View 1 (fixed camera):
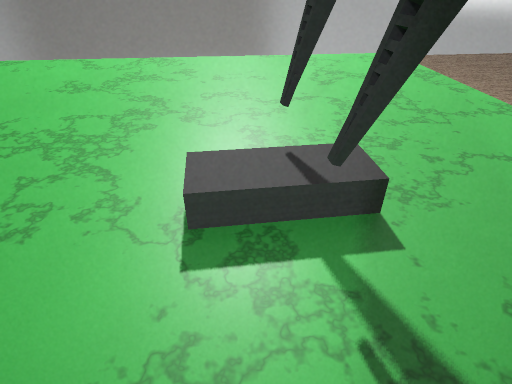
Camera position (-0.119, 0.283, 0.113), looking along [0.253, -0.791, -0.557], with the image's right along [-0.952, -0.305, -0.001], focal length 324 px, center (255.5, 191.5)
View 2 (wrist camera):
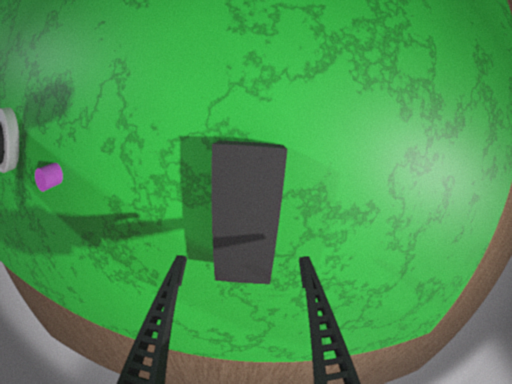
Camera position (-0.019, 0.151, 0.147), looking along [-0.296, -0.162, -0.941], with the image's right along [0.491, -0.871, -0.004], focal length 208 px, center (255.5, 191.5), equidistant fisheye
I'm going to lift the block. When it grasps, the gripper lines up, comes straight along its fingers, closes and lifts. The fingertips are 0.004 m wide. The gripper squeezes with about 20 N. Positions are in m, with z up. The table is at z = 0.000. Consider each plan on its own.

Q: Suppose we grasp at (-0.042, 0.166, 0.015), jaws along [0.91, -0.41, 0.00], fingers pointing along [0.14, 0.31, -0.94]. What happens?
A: It slips out as the fingers close.

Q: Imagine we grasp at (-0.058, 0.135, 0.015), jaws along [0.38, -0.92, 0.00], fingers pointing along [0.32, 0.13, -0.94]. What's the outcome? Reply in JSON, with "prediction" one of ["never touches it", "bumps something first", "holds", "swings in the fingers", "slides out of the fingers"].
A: {"prediction": "holds"}
